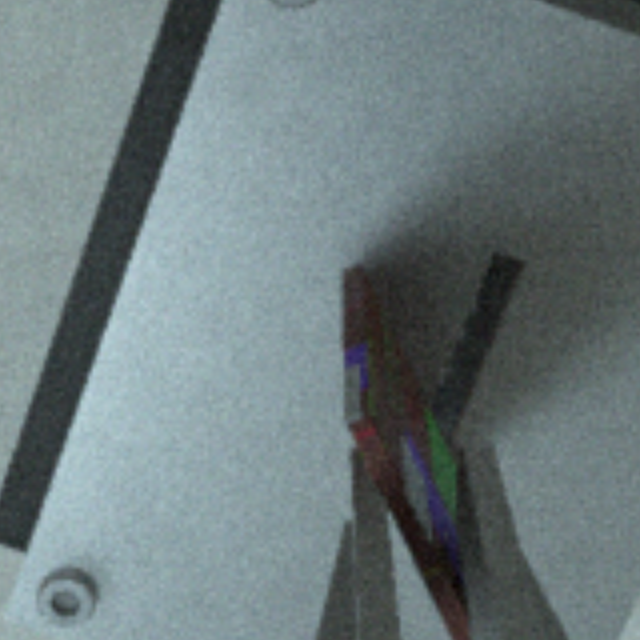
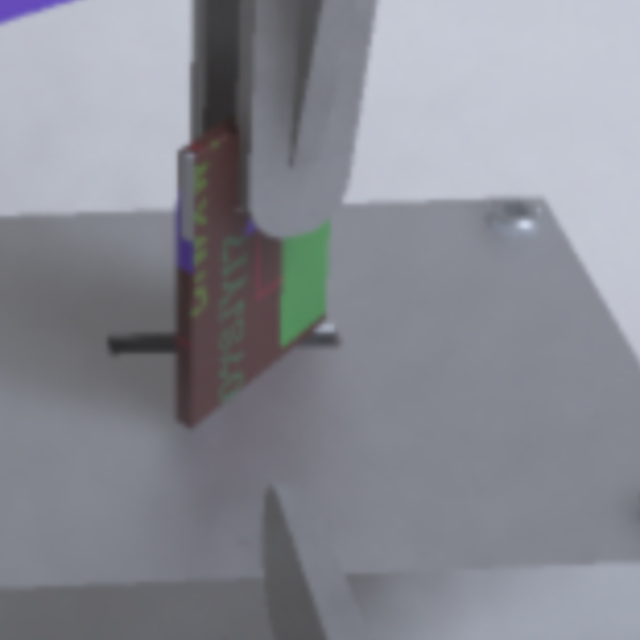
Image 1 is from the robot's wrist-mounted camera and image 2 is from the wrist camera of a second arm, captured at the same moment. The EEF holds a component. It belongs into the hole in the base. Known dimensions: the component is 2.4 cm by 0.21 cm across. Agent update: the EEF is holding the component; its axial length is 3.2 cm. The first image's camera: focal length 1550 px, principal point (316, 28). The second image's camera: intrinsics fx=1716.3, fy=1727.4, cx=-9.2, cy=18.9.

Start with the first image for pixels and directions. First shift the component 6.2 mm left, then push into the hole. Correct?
No. That move goes the wrong way. Swing the component's rear end 2° left, pivoting on its leading end. Twist it 44° clockwise, as seen from its rear end. Shift the component 6.2 mm right. Then guide it straight in.
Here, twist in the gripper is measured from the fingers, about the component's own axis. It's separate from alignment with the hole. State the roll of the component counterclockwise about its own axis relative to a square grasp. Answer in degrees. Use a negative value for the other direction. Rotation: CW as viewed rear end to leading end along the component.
24
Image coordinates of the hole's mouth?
(463, 369)
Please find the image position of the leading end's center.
(400, 370)
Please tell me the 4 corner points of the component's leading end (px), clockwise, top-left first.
(341, 270), (360, 262), (458, 467), (439, 474)
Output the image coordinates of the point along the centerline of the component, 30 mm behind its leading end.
(417, 531)
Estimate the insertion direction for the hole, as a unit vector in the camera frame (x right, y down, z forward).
[0.05, -0.23, 0.97]
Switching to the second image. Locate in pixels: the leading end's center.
(252, 371)
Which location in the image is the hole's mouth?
(223, 340)
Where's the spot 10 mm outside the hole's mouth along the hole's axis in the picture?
(227, 264)
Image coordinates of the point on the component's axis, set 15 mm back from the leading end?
(256, 251)
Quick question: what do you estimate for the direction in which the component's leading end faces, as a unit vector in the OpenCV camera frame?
[0.04, 0.90, 0.43]
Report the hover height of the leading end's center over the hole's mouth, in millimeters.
0.2 mm
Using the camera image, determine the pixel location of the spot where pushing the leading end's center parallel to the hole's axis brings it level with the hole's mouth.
(252, 373)
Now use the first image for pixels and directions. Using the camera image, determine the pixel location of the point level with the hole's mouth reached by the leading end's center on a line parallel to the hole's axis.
(400, 369)
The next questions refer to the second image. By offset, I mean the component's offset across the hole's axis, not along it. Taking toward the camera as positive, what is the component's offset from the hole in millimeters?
5.2 mm
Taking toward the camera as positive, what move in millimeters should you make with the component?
-5.2 mm
